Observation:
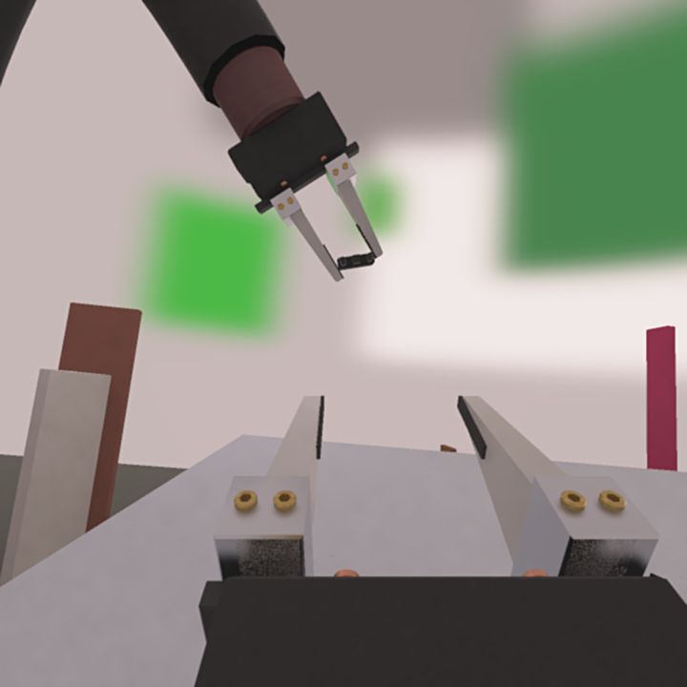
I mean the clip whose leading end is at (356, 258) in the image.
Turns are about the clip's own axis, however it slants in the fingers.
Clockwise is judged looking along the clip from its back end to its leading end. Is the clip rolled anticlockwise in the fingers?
Yes
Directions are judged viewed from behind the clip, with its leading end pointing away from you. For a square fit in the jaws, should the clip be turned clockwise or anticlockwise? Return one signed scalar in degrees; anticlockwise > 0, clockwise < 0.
-22
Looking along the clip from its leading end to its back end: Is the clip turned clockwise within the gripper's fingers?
Yes
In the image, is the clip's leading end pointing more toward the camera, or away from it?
Toward
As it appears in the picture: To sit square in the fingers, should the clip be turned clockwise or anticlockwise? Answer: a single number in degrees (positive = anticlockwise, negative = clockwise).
22
